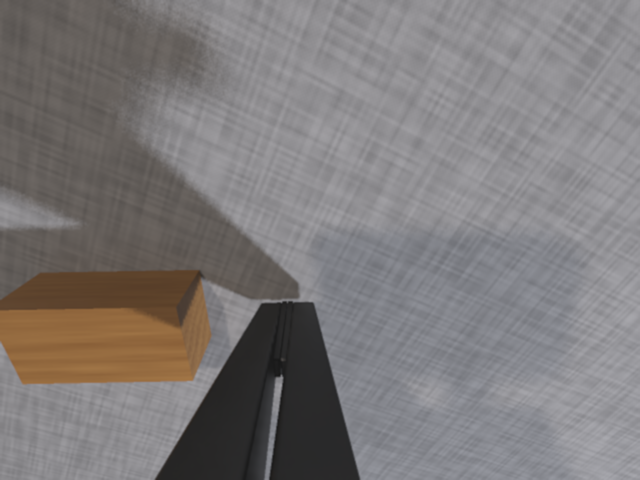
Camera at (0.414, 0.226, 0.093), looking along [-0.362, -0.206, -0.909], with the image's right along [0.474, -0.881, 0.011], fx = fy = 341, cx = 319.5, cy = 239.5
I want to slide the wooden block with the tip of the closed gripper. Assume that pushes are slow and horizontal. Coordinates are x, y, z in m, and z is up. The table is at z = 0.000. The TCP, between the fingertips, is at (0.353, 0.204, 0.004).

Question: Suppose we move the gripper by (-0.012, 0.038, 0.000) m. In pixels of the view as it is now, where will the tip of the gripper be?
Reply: (158, 288)

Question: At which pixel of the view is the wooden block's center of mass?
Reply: (114, 325)

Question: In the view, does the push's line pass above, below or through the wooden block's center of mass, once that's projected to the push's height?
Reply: Above it

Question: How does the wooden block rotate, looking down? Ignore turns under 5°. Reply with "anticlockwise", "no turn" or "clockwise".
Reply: anticlockwise
